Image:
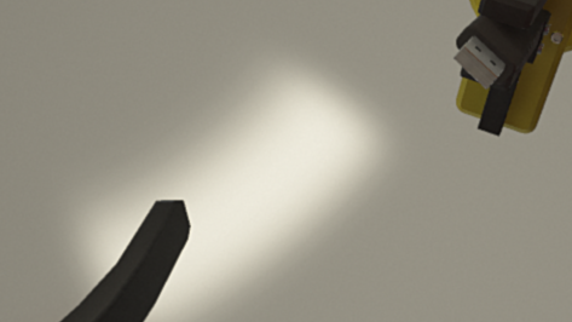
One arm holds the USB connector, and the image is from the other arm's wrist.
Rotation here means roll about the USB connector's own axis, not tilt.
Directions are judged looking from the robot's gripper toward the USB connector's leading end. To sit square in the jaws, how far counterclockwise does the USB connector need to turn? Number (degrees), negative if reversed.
-25
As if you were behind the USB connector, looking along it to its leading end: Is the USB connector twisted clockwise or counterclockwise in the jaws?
Counterclockwise
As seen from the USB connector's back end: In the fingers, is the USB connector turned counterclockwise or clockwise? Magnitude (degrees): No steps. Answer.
Counterclockwise, 25°
